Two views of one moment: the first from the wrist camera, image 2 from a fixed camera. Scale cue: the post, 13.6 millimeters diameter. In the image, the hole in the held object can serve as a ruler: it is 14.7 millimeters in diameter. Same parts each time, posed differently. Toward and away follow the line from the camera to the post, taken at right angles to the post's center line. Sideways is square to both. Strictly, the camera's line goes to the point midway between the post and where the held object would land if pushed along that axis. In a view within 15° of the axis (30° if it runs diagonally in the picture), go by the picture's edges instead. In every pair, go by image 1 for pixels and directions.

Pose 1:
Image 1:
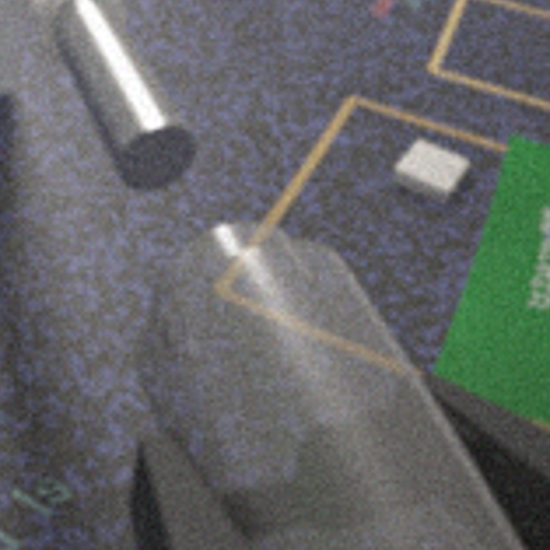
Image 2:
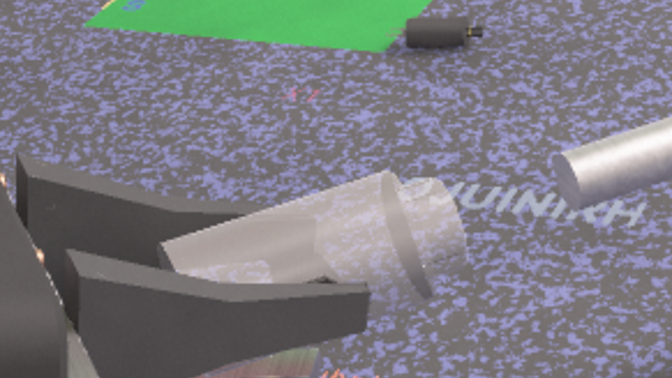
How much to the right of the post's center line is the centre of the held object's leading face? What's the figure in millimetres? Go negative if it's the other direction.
0

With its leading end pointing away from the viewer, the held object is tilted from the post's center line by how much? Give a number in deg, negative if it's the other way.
0.0

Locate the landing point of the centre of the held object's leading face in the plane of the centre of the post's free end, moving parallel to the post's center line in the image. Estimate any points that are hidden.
[157, 159]

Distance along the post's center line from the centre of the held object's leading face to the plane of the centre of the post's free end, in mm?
30 mm

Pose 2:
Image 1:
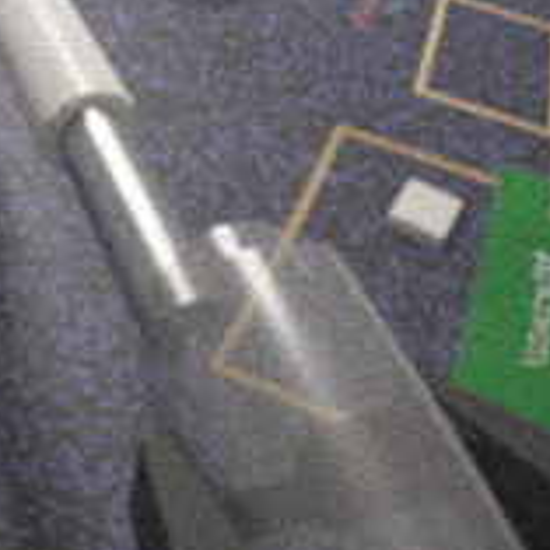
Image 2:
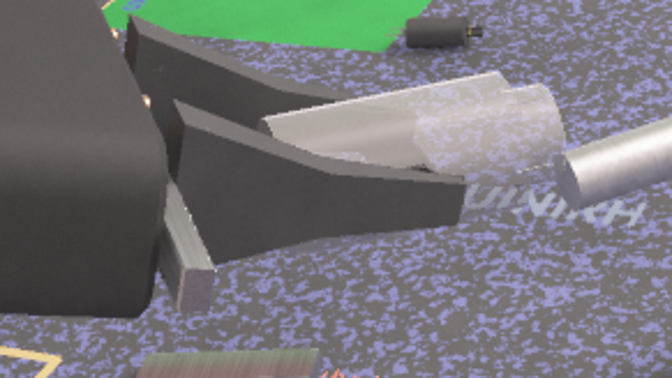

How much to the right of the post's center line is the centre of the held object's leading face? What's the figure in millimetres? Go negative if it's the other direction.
7

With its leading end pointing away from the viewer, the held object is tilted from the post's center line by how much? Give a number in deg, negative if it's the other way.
5.8

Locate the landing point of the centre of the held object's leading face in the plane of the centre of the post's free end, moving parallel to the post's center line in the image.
[212, 263]

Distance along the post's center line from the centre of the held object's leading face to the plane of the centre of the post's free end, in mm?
3 mm
